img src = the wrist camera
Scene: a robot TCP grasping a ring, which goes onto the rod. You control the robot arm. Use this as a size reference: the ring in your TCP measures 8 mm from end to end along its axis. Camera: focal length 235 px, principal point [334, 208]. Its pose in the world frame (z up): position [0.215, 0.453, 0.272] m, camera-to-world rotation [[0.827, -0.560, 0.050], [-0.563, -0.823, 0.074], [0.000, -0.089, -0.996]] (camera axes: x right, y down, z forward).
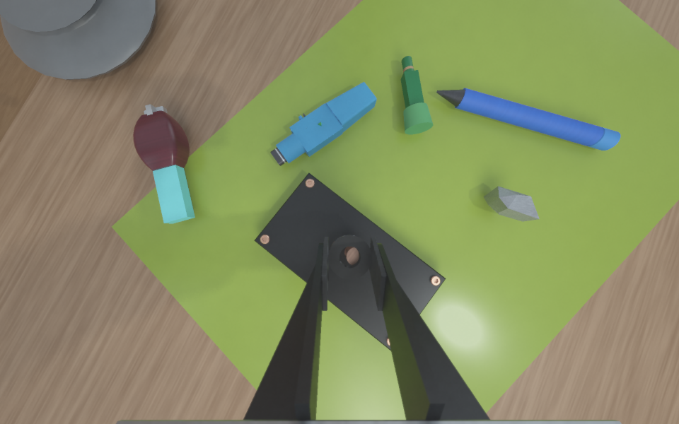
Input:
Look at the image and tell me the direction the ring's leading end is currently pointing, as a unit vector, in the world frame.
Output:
[0.00, 0.00, -1.00]
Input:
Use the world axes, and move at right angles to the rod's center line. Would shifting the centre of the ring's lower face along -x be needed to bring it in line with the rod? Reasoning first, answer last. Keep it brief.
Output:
Move right ≈ 3.8 mm, along [0.83, -0.56, 0.00]
Move down in the image ≈ 0.7 mm, along [-0.56, -0.83, 0.00]
x: 3.8 × 0.83 + 0.7 × -0.56 = 2.8 mm
Answer: no
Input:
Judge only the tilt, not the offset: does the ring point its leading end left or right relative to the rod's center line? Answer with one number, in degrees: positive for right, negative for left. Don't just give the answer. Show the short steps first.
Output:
Leading end at [349, 255]
10 mm back along its center line: [350, 257]
If it were straight, that would be at [350, 257]
The difference has a component of 0.0 px right
At about 2.01 px/mm, that's 0.0 / 2.01 = 0.0 mm
Its tail end leans asin(0.0 / 10) = 0° that way
Answer: 0
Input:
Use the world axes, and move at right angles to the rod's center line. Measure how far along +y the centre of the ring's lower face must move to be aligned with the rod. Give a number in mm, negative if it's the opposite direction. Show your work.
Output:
Move right ≈ 3.8 mm, along [0.83, -0.56, 0.00]
Move down in the image ≈ 0.7 mm, along [-0.56, -0.83, 0.00]
y: 3.8 × -0.56 + 0.7 × -0.83 = -2.7 mm
Answer: -2.7
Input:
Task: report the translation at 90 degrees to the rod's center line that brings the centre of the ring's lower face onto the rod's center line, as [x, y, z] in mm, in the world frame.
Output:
[2.7, -2.7, 0.0]
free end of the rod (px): [355, 256]
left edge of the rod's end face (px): [346, 256]
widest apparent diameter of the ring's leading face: 42 px
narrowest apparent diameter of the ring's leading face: 41 px
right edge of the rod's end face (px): [365, 256]
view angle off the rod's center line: 8 degrees
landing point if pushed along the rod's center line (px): [348, 255]
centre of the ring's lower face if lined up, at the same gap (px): [356, 256]
